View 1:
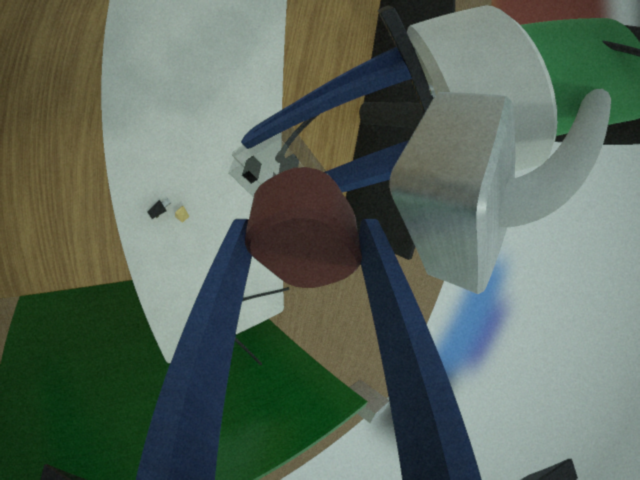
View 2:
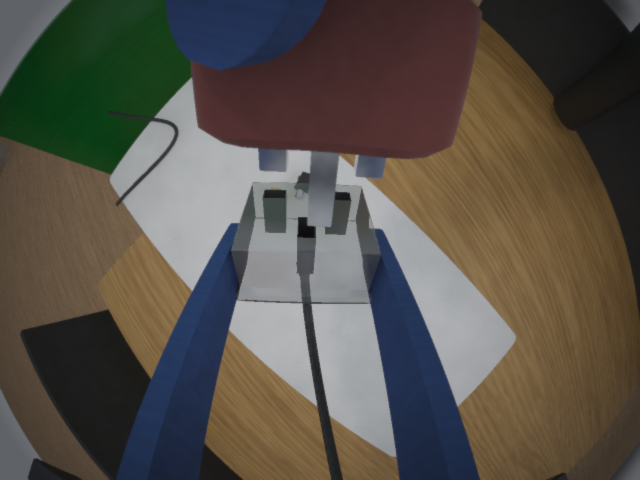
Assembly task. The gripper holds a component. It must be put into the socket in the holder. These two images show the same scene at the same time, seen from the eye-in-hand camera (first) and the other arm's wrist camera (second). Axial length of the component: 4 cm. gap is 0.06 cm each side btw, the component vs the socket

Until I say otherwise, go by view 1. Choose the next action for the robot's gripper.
Roll the component 3° anticlockwise, as seen from its rear end. Shift the component 14 mm to the left and 14 mm away from the viewer. Then push it straight in.
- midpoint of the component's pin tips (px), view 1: (305, 185)
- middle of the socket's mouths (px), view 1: (276, 182)
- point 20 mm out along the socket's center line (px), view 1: (273, 207)
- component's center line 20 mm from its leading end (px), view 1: (305, 217)
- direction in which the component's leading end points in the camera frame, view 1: [-0.02, -0.76, 0.65]
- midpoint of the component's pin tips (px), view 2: (320, 192)
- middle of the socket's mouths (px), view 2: (306, 211)
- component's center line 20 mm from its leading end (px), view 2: (327, 94)
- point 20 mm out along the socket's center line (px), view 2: (309, 151)
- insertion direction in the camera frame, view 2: [-0.06, 0.73, 0.68]
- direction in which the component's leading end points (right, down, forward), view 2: [-0.06, 0.73, 0.68]
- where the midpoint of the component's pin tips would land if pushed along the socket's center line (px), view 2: (314, 258)
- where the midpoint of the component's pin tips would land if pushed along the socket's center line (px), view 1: (305, 161)
